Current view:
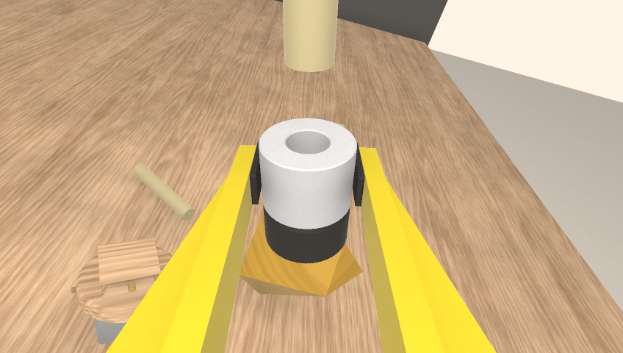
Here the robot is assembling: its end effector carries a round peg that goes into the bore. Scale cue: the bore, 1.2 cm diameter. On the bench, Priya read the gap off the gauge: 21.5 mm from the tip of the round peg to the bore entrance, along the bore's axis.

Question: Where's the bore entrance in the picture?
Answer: (307, 141)
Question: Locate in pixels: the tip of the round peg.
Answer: (309, 62)
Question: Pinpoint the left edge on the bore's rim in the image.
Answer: (285, 140)
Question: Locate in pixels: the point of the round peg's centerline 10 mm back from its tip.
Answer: (310, 17)
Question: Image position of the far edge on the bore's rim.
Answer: (308, 129)
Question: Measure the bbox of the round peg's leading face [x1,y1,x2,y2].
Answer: [284, 53, 334, 71]
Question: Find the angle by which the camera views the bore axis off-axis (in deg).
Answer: 58.3
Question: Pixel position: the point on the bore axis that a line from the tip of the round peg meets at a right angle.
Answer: (309, 62)
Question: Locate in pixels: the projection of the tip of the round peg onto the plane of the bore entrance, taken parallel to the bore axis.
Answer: (307, 141)
